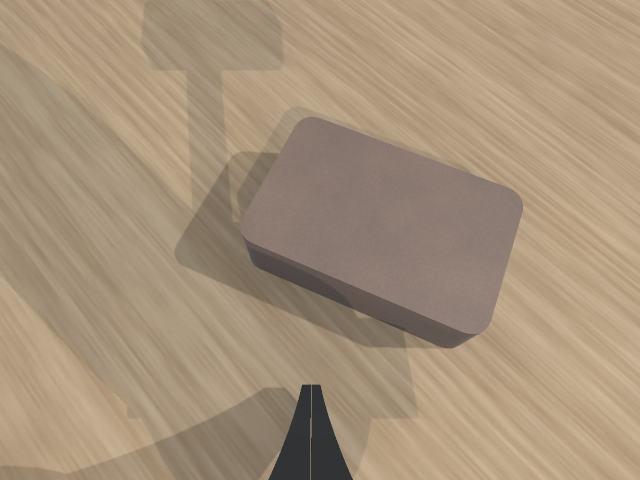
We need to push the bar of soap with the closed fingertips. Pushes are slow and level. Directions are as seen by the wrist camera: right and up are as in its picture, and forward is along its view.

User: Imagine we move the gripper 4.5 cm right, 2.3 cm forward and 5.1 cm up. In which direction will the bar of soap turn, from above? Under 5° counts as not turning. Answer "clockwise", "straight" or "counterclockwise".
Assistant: counterclockwise

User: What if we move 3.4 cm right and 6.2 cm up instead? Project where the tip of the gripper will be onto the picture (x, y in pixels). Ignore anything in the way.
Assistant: (414, 211)
